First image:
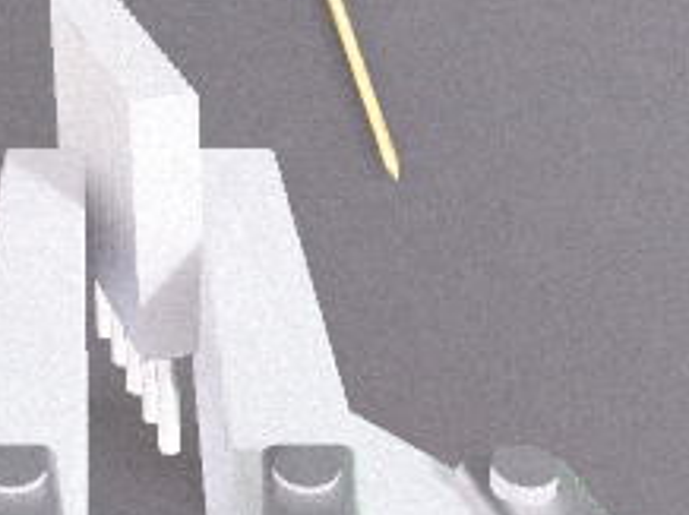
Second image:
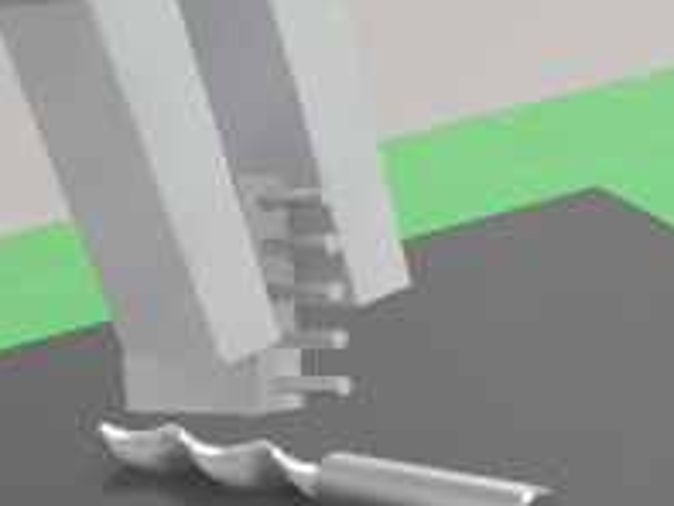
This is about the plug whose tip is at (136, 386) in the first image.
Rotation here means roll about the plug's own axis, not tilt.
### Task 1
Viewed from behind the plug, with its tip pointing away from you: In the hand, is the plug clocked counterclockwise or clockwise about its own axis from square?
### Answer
counterclockwise

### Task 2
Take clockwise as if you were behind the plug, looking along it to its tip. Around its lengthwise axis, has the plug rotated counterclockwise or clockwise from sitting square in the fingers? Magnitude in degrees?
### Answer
counterclockwise, 15.9°

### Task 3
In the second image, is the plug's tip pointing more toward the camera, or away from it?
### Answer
toward

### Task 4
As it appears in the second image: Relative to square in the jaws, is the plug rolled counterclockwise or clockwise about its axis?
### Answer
clockwise
